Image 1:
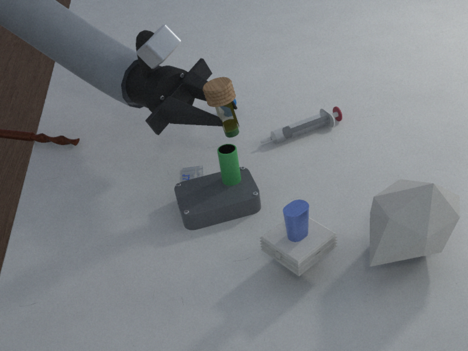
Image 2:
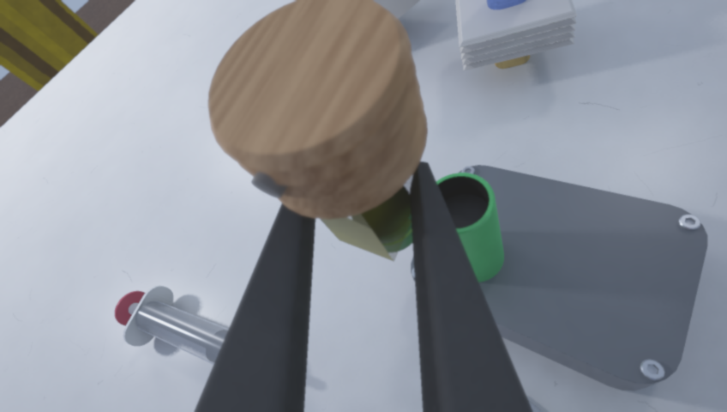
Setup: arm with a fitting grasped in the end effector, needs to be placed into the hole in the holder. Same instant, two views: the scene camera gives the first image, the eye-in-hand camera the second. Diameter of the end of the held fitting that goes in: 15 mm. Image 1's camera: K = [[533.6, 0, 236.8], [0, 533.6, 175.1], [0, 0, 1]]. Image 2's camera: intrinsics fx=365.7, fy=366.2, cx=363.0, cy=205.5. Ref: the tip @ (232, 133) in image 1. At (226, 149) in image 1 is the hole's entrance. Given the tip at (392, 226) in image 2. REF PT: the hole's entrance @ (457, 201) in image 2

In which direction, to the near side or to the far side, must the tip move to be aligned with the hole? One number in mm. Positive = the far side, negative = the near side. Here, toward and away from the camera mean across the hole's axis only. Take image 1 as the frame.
-17
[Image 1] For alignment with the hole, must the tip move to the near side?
Yes
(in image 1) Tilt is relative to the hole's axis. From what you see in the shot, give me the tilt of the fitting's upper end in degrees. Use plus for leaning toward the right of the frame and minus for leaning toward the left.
-8°
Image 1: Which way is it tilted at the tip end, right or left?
right
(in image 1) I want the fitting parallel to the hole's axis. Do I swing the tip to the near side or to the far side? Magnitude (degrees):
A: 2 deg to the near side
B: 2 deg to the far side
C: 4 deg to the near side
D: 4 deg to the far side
B
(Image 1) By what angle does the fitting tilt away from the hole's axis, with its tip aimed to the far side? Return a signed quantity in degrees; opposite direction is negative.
-2
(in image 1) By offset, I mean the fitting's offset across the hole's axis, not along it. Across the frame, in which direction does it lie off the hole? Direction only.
right
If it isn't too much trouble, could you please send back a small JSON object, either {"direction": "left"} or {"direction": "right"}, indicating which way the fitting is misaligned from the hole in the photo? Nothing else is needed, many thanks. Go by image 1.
{"direction": "right"}
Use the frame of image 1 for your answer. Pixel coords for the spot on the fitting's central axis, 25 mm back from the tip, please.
(225, 113)
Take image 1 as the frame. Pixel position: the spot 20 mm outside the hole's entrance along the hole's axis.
(224, 132)
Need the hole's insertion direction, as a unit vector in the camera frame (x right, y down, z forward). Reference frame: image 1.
[0.12, 0.80, 0.59]
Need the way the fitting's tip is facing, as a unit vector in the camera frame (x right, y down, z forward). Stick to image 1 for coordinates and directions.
[0.26, 0.78, 0.57]
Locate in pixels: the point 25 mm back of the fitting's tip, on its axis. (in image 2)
(367, 183)
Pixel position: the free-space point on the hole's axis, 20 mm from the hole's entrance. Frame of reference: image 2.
(443, 158)
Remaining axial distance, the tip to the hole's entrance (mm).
6 mm
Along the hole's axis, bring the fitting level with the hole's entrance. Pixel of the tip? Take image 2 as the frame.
(399, 236)
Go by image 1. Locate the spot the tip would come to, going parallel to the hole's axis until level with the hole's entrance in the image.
(233, 138)
